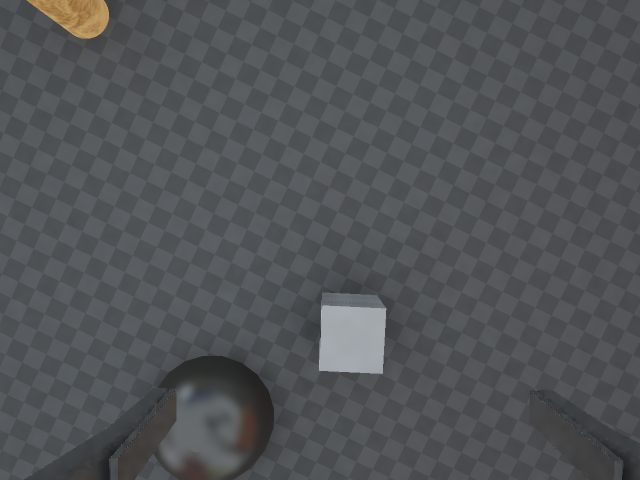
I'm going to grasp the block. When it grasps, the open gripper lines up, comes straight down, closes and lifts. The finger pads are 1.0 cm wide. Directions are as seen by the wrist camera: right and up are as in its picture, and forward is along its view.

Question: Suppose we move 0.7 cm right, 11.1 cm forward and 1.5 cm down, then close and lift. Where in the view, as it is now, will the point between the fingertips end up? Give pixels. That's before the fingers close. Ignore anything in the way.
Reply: [351, 362]

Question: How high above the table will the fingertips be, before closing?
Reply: 2.2 cm

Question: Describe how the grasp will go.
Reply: It's held firmly, and lifts cleanly.
